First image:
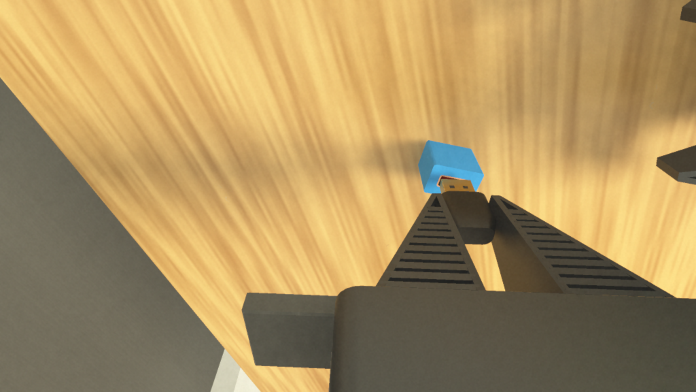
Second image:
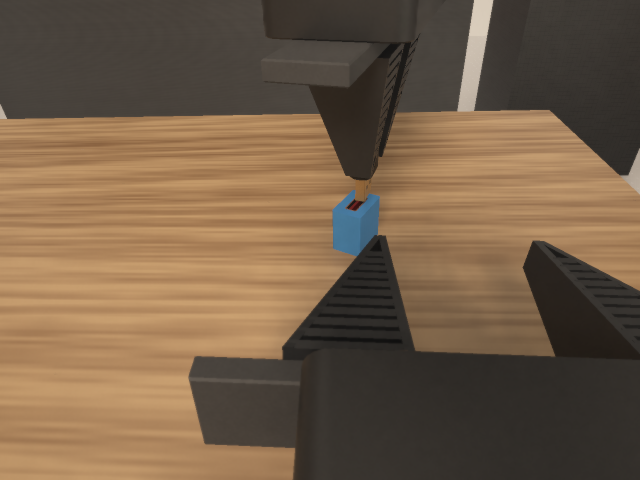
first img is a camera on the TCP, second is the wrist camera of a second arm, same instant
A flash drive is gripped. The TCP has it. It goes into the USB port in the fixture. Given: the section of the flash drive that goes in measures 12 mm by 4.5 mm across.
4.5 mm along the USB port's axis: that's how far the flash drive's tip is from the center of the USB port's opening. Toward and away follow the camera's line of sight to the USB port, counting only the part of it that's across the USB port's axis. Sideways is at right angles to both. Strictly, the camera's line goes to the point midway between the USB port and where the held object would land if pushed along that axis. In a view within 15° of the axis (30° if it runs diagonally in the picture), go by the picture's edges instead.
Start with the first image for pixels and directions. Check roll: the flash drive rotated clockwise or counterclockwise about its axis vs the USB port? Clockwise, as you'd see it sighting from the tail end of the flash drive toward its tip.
counterclockwise
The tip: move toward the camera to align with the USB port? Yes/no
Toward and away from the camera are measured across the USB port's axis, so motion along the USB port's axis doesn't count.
no
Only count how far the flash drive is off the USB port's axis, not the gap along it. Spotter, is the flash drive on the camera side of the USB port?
Yes
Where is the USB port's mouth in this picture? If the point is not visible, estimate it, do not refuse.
[453, 183]
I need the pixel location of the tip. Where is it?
[454, 183]
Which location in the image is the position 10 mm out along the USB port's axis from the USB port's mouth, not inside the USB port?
[458, 197]
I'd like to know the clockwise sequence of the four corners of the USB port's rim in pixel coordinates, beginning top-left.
[441, 175], [469, 181], [465, 190], [437, 185]
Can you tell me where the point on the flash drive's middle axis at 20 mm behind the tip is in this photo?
[465, 214]
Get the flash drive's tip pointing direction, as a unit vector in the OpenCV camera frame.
[0.04, -0.59, 0.81]
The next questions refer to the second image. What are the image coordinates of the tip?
[363, 194]
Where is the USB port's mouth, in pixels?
[356, 203]
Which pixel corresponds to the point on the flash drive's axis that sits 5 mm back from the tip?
[363, 185]
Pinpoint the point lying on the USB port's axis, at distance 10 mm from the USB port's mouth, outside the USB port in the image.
[356, 184]
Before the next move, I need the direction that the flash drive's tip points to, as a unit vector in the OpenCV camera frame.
[0.04, 0.81, 0.58]
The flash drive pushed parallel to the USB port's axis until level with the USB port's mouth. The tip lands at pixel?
[363, 203]
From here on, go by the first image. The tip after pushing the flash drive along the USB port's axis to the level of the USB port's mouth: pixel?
[452, 177]
